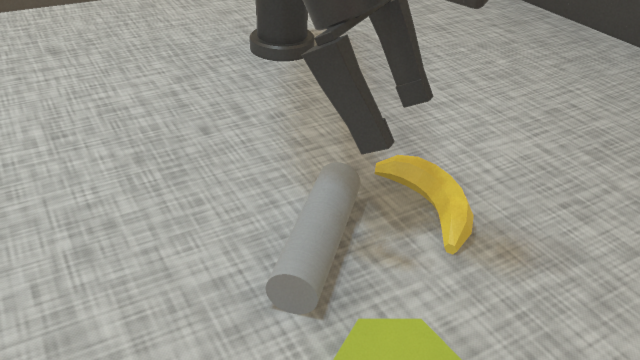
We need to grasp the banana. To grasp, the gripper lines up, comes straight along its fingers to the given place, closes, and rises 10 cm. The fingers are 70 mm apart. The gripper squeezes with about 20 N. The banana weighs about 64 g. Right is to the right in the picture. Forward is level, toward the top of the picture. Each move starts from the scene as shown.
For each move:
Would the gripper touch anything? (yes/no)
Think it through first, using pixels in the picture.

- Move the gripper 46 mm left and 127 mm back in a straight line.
Path of the gripper's tip: (399, 123) to (343, 233)
Height above the table: 107 mm to 107 mm
Nothing is in the way.
Answer: no

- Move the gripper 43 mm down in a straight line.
Path of the gripper's tip: (399, 123) to (393, 171)
Height above the table: 107 mm to 64 mm
Nothing is in the way.
Answer: no

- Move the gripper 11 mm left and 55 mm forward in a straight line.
Path of the gripper's tip: (399, 123) to (378, 89)
Height above the table: 107 mm to 107 mm
Nothing is in the way.
Answer: no
